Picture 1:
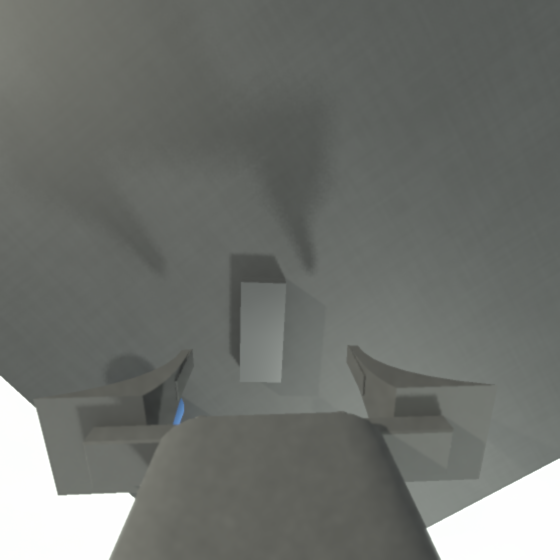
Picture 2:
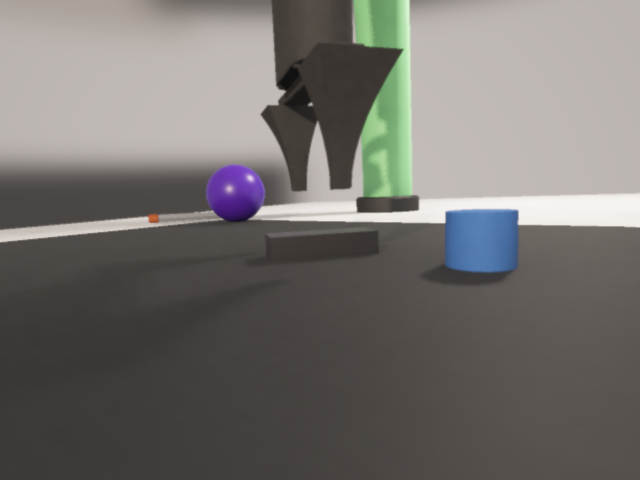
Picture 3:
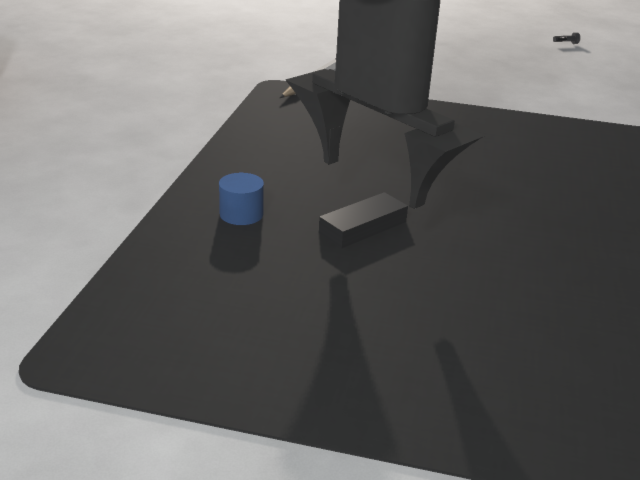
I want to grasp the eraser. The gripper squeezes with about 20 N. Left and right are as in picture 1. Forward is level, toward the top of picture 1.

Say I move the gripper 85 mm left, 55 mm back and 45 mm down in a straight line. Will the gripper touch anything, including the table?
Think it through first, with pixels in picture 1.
Path of the gripper's tip: (270, 355) to (127, 404)
Height above the table: 31 mm to -13 mm
After 51 mm, a finger hits the eraser at (257, 373).
Answer: Yes.
